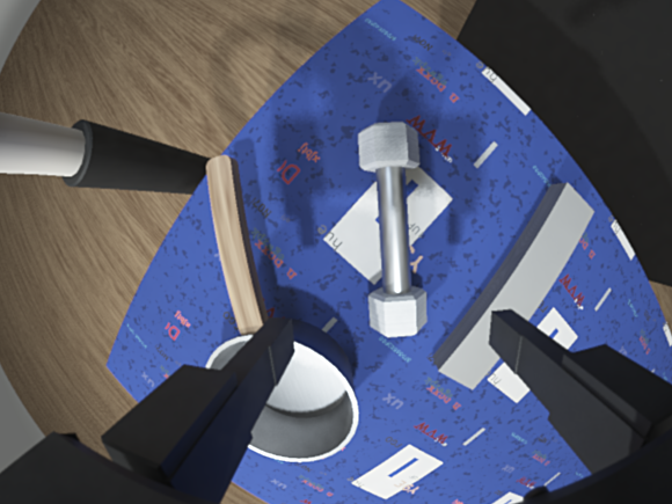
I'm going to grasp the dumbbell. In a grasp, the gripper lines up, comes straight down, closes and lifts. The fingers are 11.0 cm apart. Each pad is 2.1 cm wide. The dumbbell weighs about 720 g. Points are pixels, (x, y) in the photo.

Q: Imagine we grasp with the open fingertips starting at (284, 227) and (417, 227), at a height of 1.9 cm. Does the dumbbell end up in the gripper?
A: Yes
